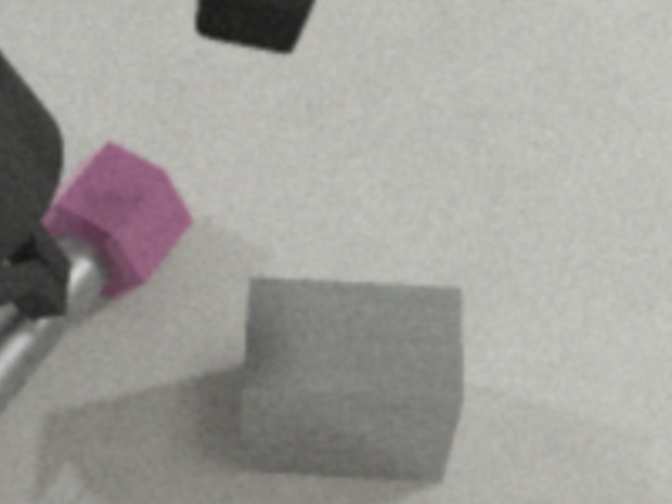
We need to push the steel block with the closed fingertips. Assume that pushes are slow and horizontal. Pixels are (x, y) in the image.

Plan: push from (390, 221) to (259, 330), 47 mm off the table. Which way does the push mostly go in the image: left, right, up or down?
left

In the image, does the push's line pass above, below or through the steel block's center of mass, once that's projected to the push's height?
Above it

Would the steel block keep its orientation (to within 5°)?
No
